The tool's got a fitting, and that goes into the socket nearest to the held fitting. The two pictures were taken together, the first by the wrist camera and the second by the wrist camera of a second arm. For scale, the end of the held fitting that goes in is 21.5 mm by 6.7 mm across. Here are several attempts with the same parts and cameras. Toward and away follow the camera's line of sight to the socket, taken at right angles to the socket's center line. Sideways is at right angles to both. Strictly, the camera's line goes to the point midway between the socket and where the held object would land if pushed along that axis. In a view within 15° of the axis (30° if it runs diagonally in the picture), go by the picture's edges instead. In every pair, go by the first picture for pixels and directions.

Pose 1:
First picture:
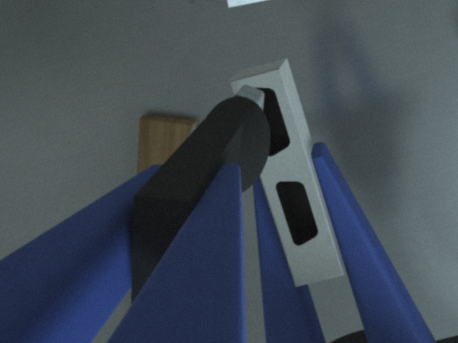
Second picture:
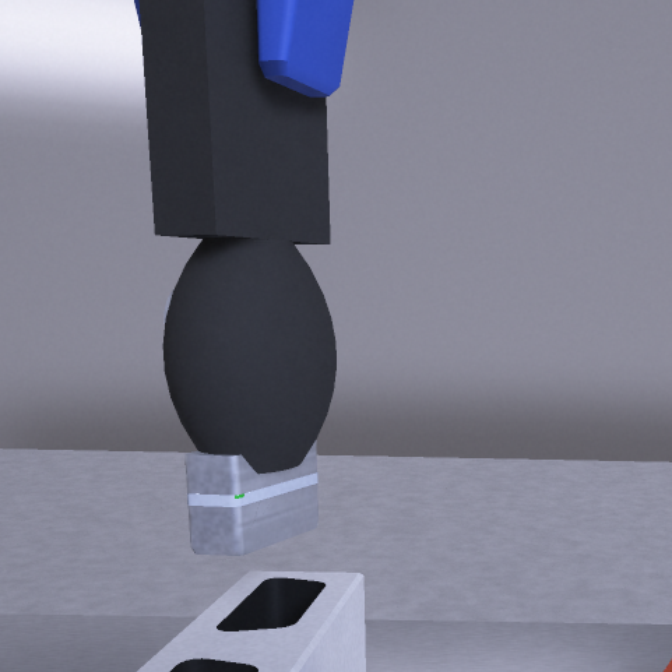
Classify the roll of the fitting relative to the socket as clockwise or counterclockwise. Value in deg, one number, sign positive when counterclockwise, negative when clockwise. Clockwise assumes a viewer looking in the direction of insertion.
-22
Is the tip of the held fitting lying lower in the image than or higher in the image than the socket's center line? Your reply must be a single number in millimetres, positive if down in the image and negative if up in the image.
-3.4
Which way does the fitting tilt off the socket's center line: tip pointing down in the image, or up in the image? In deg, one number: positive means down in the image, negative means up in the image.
-1
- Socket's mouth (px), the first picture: (268, 120)

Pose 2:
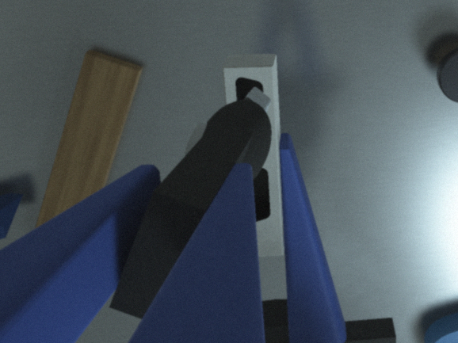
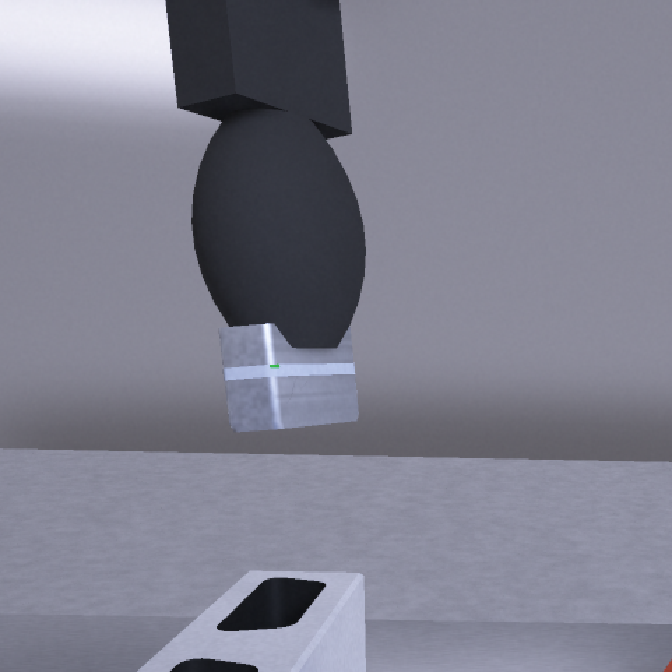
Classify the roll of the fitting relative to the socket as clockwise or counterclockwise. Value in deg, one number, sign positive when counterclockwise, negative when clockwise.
-24
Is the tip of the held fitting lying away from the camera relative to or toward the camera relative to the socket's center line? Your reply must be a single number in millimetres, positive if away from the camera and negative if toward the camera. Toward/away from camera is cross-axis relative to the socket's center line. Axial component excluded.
-5.6
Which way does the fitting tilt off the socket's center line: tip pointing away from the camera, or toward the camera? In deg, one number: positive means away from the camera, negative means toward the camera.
3
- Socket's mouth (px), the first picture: (250, 109)

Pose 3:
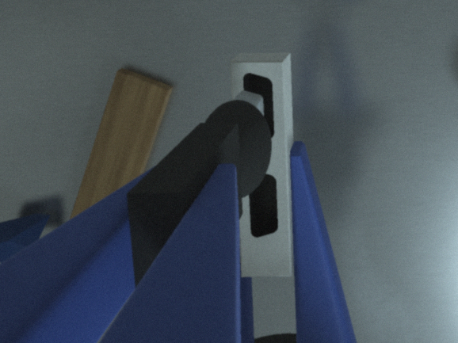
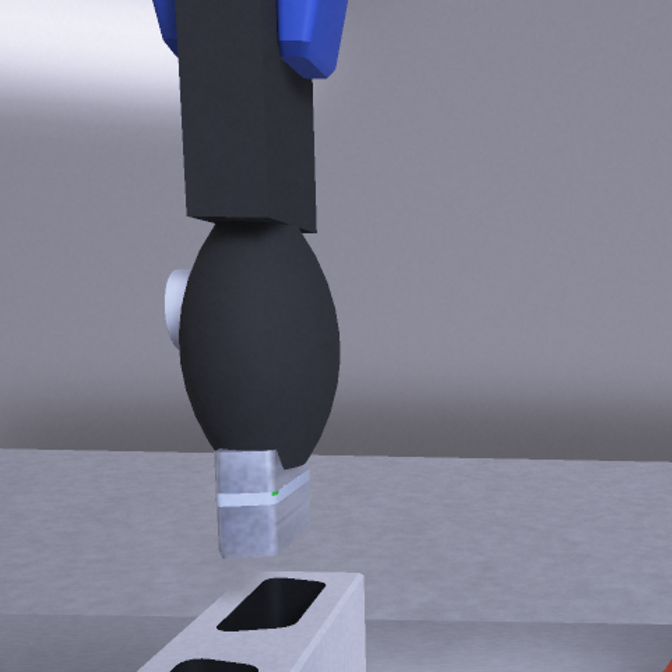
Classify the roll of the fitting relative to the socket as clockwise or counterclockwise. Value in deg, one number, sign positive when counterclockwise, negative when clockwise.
0
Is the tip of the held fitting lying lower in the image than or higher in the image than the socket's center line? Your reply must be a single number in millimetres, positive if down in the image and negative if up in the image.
2.1
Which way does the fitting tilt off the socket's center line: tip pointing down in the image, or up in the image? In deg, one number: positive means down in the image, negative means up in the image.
0
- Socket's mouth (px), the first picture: (259, 108)

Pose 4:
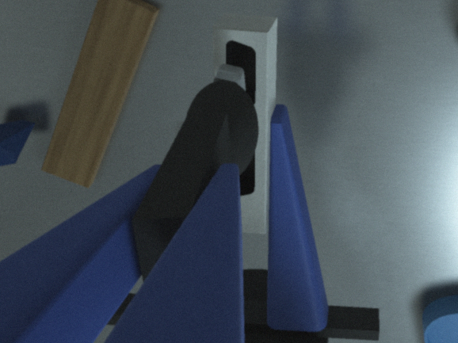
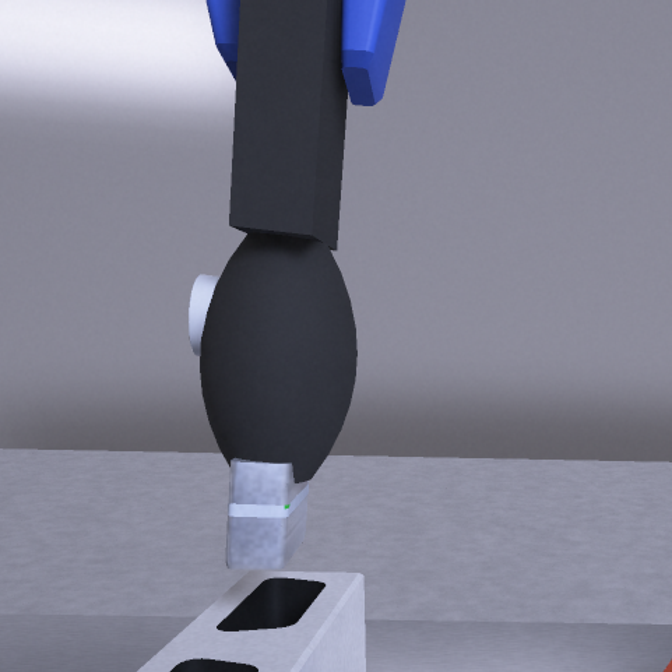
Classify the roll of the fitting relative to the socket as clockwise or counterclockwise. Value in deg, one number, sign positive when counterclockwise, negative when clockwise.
5
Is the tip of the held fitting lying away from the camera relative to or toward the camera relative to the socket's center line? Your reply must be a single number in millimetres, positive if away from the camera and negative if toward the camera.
2.5
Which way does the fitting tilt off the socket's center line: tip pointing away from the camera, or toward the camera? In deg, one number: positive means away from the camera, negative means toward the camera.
4
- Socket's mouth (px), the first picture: (240, 76)
